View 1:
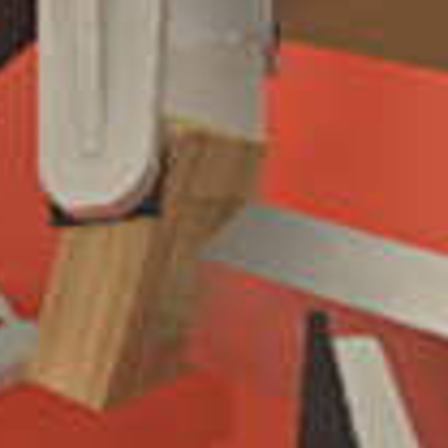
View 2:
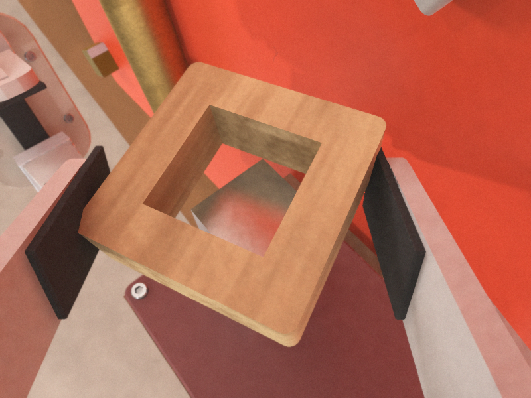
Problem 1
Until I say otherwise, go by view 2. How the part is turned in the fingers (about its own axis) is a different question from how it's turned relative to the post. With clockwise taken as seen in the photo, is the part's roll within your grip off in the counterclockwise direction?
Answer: No

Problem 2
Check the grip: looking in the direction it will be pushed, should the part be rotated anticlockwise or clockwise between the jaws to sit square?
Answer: It should be rotated anticlockwise between the jaws.

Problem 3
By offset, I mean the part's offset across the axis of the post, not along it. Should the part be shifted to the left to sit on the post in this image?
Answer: No

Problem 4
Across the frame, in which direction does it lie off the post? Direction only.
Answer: left

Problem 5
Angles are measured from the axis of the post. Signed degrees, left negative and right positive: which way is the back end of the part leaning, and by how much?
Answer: -3°

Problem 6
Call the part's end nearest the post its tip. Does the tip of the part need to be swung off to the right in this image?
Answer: No.

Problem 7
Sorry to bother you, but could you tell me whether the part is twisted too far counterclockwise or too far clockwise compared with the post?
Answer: Counterclockwise

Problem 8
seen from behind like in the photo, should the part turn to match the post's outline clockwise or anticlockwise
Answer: clockwise

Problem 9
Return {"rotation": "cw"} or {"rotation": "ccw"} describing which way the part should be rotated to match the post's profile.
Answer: {"rotation": "cw"}
